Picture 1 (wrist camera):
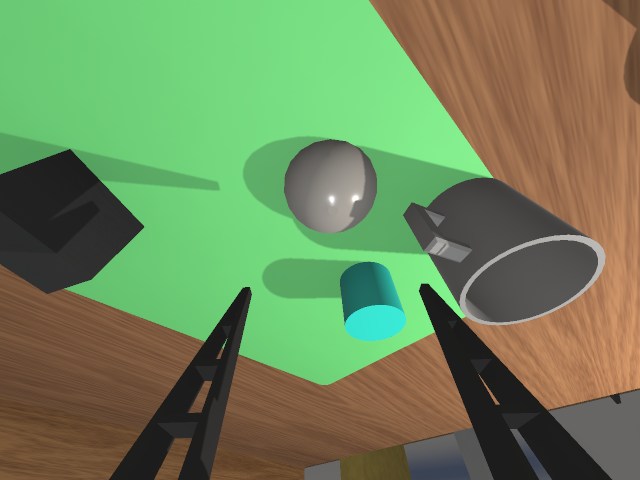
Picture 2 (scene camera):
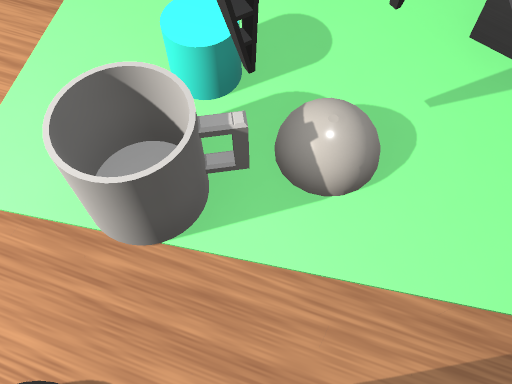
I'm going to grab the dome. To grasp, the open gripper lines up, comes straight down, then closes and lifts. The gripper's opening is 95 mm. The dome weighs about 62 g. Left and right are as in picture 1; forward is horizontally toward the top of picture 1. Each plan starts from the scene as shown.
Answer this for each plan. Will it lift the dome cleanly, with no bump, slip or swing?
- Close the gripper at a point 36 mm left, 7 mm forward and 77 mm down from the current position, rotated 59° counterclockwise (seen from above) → No.
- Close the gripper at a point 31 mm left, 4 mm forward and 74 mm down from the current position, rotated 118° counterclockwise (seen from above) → No.
